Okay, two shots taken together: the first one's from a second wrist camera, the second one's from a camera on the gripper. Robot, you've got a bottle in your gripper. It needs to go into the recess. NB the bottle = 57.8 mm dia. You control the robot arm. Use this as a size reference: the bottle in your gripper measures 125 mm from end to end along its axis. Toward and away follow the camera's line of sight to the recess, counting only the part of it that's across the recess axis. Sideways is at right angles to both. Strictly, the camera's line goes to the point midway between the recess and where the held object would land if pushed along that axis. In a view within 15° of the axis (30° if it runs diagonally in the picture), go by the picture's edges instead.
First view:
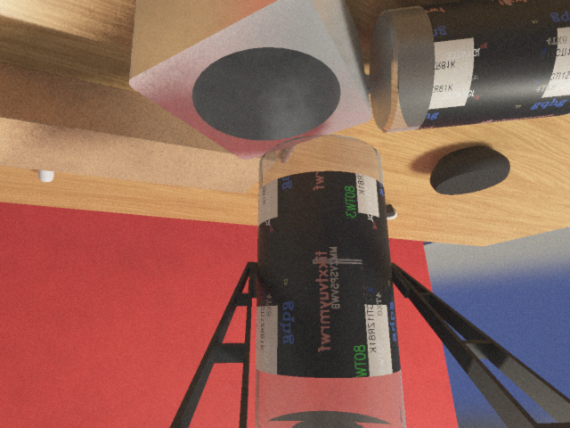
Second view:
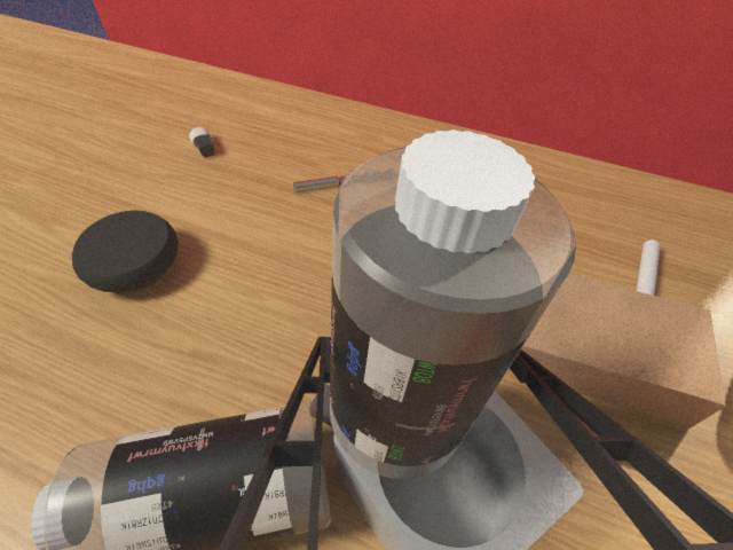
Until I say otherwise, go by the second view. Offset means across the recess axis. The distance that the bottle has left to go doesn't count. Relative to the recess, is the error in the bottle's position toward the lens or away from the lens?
Away from the lens

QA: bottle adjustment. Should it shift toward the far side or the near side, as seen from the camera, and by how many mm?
Near side, 4.4 mm

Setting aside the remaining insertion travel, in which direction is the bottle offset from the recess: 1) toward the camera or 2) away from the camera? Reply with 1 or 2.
2

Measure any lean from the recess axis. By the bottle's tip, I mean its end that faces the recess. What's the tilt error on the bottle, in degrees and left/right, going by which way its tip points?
2° left

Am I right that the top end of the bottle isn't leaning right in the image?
No

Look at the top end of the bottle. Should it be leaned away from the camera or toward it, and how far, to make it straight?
Toward the camera, 3 degrees

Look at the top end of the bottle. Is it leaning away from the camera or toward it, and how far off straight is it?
Away from the camera, 3 degrees

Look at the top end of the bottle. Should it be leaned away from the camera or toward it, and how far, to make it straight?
Toward the camera, 3 degrees

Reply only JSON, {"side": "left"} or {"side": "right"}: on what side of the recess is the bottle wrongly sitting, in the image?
{"side": "left"}

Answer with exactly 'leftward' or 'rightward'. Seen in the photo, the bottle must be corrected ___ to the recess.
rightward
